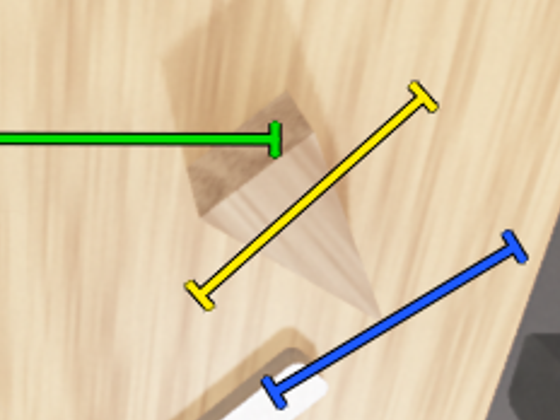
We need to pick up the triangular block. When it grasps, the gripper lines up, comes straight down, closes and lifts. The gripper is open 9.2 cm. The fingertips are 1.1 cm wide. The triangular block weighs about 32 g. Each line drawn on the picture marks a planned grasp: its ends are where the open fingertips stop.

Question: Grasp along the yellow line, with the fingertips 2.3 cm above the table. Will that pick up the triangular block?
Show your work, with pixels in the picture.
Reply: Open fingertips: (199, 295) and (423, 96)
Way in: clear.
The fingers overlap it by 1.5 cm from their tips.
Width at the pads: 3.0 cm
Once gripped, the pads press on it about 15° from head-on.
Weight: about 32 g
Center of mass: (288, 202), 0.2 cm horizontally from the middle of where it's gripped
The pads can hold that.
Answer: Yes.
